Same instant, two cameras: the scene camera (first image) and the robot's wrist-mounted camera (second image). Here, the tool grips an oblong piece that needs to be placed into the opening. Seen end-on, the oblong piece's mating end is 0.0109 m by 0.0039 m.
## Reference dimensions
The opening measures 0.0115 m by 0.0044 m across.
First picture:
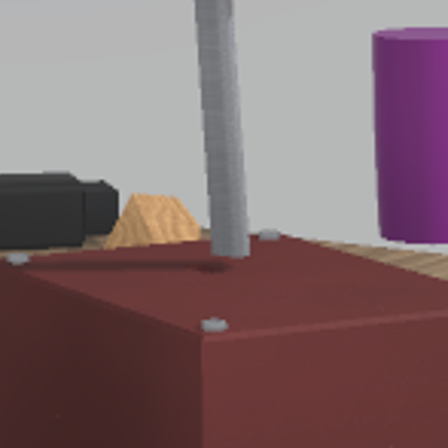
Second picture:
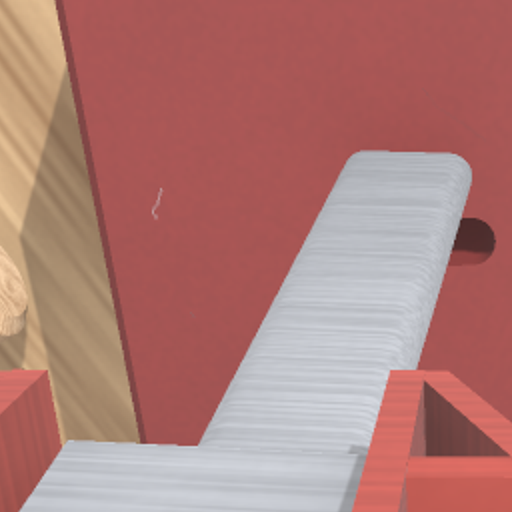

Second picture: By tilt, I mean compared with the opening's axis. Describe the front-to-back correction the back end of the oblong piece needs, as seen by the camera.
Leaning toward the camera
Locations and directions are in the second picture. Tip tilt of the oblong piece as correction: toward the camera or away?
As correction, the tip should be tilted 2.5° away from the camera.
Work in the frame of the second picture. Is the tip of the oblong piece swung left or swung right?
It's swung right.
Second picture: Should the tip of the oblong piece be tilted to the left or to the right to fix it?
The tip should be tilted to the left.
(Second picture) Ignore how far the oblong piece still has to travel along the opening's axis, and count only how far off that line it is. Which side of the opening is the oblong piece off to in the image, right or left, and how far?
Left, 2.8 mm
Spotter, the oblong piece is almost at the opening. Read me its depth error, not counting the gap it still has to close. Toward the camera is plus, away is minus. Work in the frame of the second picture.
+6.4 mm
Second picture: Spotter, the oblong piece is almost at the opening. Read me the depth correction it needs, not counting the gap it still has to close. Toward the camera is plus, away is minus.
-6.4 mm
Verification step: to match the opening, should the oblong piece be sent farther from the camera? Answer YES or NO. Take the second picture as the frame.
YES
